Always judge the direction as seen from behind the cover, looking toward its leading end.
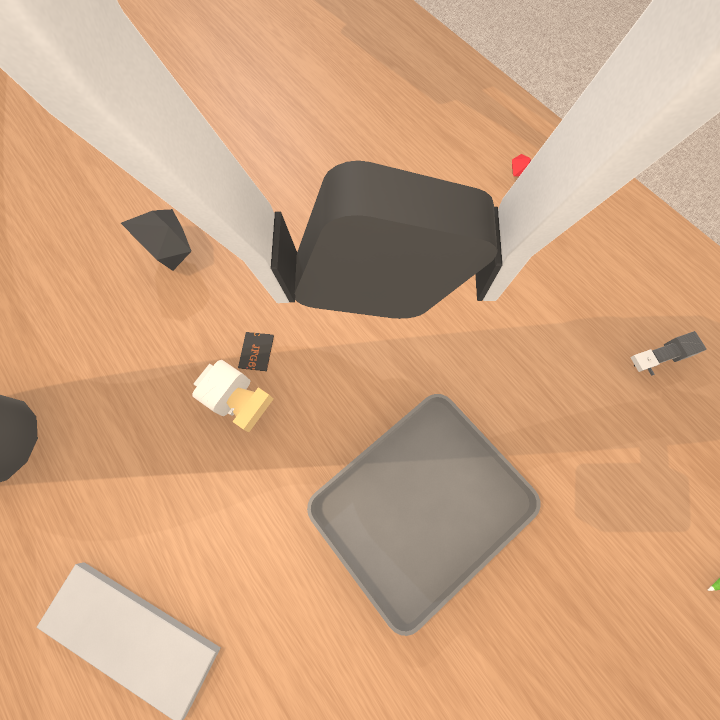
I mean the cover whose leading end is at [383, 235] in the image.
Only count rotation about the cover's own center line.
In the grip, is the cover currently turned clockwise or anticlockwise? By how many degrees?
21° clockwise
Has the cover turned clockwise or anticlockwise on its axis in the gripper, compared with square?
clockwise
